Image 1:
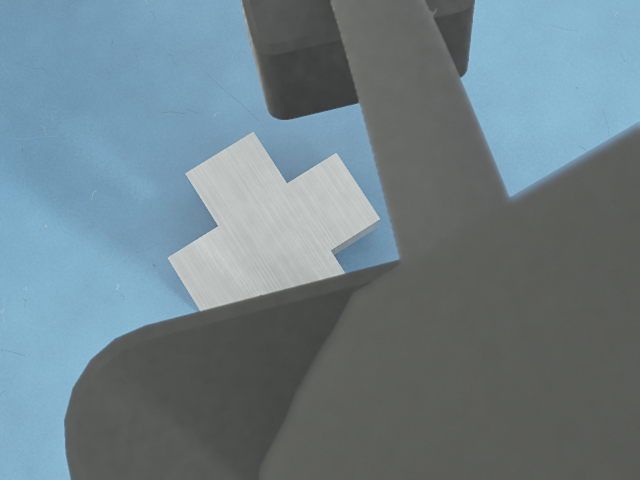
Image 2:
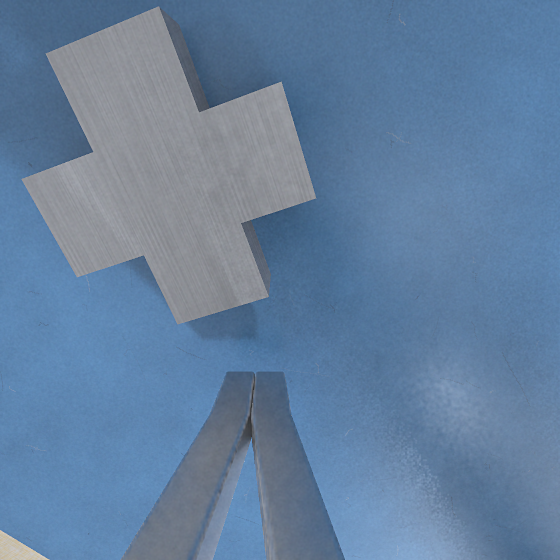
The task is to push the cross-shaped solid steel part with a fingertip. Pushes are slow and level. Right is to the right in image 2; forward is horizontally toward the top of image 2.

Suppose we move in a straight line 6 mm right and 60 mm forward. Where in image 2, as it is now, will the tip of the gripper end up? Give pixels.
(273, 207)

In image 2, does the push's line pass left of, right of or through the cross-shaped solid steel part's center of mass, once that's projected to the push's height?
Right of it

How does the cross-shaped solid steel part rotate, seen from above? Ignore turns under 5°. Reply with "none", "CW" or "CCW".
CCW
